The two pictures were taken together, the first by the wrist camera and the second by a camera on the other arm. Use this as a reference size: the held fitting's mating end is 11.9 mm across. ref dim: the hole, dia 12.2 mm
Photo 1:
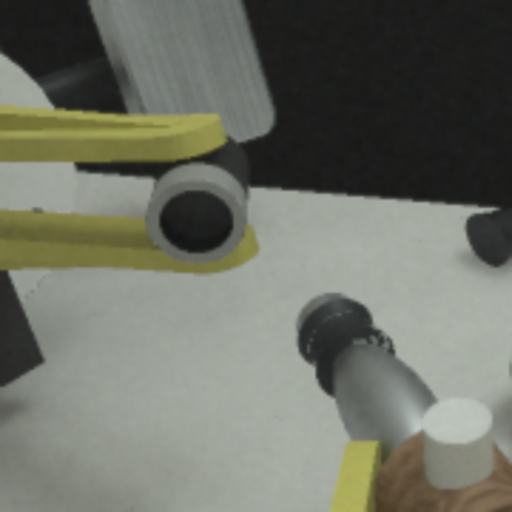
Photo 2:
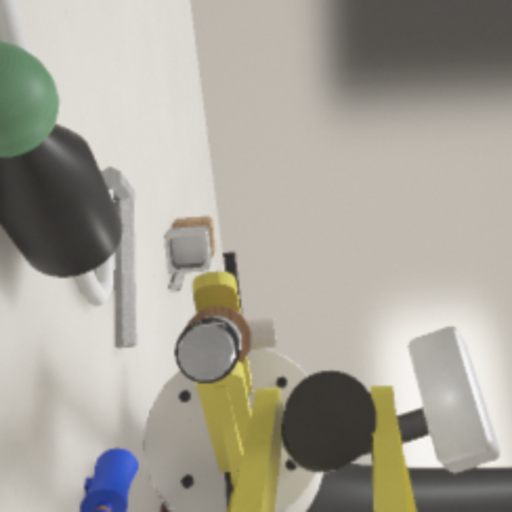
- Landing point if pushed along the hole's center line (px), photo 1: (325, 315)
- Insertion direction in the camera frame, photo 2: [0.13, -0.39, -0.91]
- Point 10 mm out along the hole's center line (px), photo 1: (192, 249)
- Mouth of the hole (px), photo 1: (196, 222)

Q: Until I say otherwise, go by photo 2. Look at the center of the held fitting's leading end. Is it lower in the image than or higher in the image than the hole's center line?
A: Higher

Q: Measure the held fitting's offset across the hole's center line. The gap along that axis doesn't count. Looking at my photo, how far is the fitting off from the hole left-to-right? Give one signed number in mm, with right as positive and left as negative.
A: -25.1 mm

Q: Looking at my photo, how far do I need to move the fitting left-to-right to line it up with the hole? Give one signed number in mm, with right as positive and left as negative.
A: +25.1 mm

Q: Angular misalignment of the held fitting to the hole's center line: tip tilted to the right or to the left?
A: Right
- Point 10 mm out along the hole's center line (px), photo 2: (317, 435)
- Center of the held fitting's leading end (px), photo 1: (326, 319)
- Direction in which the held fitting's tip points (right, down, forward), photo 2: [0.17, -0.13, -0.98]
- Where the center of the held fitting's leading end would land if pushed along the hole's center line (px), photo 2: (205, 351)
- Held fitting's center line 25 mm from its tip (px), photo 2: (212, 345)

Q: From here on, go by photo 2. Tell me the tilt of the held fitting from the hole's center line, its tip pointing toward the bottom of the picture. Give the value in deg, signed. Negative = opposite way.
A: 15
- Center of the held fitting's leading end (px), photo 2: (206, 352)
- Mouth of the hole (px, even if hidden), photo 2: (320, 430)
